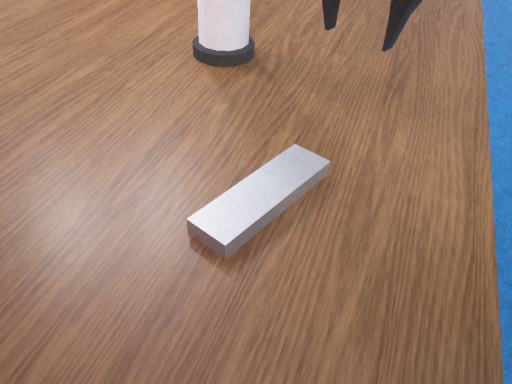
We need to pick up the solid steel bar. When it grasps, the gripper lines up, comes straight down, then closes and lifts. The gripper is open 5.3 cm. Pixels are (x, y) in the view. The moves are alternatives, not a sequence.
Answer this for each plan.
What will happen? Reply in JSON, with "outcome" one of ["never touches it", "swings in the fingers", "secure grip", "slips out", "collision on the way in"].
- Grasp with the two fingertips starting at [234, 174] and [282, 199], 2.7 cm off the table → {"outcome": "never touches it"}
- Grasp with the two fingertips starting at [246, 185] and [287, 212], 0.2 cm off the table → {"outcome": "secure grip"}
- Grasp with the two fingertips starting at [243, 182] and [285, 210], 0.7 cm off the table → {"outcome": "secure grip"}
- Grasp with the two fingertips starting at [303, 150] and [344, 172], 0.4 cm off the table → {"outcome": "never touches it"}
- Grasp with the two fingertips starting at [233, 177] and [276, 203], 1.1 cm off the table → {"outcome": "collision on the way in"}
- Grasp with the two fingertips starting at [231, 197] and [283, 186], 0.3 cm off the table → {"outcome": "collision on the way in"}
